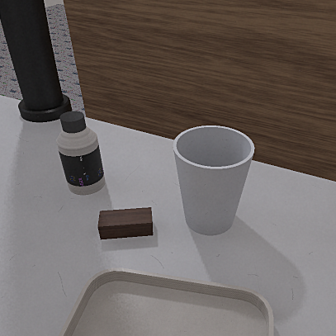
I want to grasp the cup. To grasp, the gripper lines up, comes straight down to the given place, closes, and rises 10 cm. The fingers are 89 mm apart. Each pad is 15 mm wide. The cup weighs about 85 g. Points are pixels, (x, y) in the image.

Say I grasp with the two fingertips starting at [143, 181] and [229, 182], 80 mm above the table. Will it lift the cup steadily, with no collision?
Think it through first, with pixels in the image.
Way in: a finger hits the cup at [233, 166].
Answer: No.
